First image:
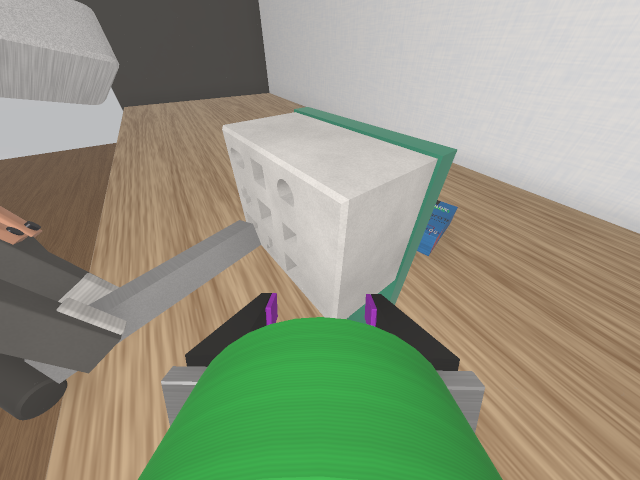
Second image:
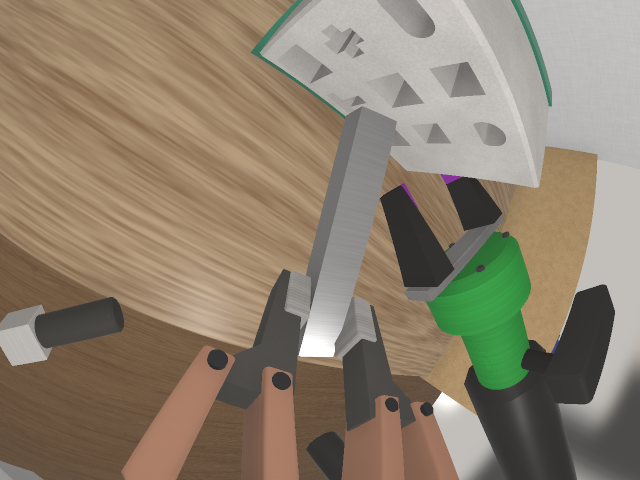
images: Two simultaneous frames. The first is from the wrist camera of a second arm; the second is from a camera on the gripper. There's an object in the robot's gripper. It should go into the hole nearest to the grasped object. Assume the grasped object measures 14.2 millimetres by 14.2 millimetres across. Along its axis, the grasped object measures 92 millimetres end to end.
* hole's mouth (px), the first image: [265, 214]
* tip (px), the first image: [250, 232]
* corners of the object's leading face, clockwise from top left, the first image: [239, 219], [252, 223], [261, 244], [248, 239]
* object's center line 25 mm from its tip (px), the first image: [212, 255]
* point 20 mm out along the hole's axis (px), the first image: [233, 227]
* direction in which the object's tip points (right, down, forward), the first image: [0.63, -0.51, 0.59]
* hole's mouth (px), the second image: [394, 91]
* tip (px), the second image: [370, 118]
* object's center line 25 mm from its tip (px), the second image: [355, 181]
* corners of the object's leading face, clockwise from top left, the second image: [345, 115], [362, 106], [397, 121], [377, 128]
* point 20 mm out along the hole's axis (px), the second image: [375, 134]
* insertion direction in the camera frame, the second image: [0.42, -0.91, -0.01]
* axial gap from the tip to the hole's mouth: 11.6 mm
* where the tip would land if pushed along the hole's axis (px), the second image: [381, 95]
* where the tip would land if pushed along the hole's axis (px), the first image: [267, 224]
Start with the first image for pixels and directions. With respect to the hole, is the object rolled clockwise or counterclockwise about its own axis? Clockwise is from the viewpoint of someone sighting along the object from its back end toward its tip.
counterclockwise
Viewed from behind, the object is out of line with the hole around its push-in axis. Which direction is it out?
Counterclockwise
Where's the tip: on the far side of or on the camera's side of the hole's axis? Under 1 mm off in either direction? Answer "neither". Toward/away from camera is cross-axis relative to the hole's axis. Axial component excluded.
far side
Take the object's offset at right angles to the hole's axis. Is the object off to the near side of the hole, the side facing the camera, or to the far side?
far
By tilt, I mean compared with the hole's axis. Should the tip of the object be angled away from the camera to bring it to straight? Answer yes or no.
no
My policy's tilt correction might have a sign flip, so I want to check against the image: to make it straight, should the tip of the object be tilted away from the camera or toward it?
The tip should be tilted toward the camera.
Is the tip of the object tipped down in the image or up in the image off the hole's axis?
up
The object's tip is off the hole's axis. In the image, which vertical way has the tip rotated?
Up
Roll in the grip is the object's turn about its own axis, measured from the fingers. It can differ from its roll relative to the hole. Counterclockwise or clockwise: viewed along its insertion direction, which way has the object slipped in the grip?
It has slipped clockwise in the grip.
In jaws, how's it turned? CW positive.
+8°
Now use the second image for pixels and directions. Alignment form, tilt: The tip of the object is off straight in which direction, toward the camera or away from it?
The tip is off straight by 8° toward the camera.
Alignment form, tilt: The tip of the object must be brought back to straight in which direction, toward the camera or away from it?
The tip must be brought back 8° away from the camera.
